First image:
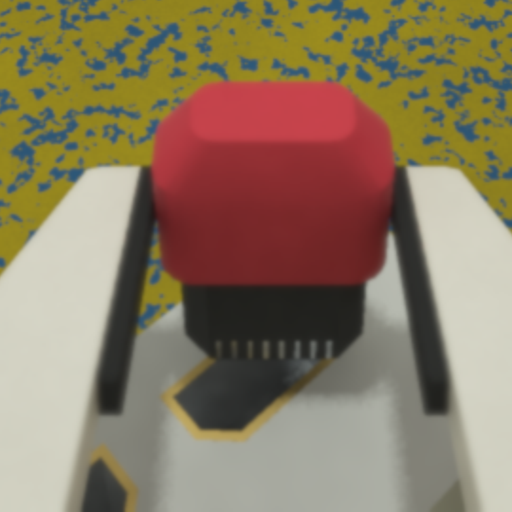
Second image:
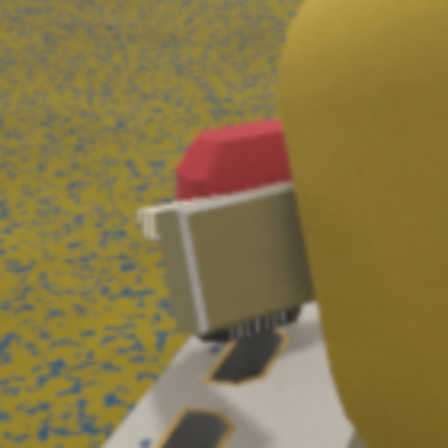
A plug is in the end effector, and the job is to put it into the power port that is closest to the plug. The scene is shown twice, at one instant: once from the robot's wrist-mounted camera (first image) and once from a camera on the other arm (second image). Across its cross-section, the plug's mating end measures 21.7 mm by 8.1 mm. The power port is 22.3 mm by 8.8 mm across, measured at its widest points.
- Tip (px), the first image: (273, 328)
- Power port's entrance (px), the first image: (265, 363)
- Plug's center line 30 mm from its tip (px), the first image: (273, 165)
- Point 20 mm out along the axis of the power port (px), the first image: (263, 264)
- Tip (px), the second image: (251, 325)
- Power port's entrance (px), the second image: (251, 354)
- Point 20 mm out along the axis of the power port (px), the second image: (247, 256)
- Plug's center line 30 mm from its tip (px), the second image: (246, 175)
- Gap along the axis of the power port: 5.1 mm
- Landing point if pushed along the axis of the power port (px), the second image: (252, 349)
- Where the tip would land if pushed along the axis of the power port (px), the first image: (274, 352)

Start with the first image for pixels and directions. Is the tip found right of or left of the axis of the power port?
Right

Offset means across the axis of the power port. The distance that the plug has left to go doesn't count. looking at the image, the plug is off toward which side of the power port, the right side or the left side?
the right side

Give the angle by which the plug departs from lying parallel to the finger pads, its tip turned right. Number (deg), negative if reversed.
0

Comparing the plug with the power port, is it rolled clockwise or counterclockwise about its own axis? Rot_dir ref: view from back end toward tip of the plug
Clockwise

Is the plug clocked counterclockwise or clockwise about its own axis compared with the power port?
Clockwise

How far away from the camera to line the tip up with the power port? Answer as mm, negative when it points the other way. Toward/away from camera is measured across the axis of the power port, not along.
-1.4
